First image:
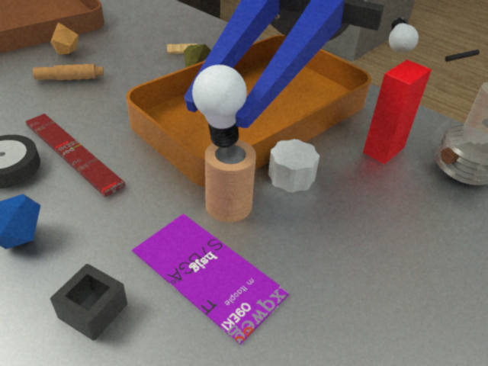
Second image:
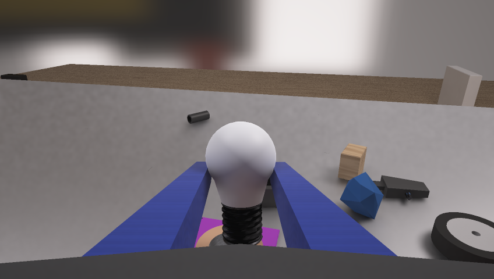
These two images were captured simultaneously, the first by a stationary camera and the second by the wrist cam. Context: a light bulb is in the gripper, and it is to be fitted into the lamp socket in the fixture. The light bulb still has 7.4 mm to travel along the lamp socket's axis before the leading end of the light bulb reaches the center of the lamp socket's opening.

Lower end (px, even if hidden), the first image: [224, 137]
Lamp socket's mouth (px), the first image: [230, 154]
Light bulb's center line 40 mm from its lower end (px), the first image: [218, 85]
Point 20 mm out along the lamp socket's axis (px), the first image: [231, 125]
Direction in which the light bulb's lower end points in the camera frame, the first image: [0.05, 0.60, 0.80]
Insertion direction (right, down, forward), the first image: [-0.04, 0.75, 0.66]
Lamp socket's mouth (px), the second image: [229, 246]
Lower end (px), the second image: [242, 238]
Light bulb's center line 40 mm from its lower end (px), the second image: [240, 144]
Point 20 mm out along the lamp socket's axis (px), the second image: [228, 208]
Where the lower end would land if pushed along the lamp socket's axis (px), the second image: [242, 252]
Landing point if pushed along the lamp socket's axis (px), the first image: [224, 147]
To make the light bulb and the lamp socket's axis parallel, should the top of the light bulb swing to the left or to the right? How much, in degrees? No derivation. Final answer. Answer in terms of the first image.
Right, 5.2 degrees
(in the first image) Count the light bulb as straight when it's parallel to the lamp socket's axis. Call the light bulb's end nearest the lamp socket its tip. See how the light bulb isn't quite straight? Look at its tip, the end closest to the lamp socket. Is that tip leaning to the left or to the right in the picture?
Right
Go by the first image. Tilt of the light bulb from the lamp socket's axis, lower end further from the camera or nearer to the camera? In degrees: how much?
Further, 11.6 degrees
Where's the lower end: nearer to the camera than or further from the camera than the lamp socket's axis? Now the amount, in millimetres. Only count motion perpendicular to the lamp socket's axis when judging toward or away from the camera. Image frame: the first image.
Further, 6 mm
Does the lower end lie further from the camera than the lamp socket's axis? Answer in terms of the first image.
Yes
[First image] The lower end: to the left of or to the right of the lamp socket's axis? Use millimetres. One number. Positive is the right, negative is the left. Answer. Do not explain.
-3
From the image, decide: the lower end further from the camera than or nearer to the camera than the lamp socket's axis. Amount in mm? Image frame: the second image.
Nearer, 4 mm
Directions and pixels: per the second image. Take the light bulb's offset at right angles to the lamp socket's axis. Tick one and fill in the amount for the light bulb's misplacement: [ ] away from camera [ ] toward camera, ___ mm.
Toward camera, 4 mm
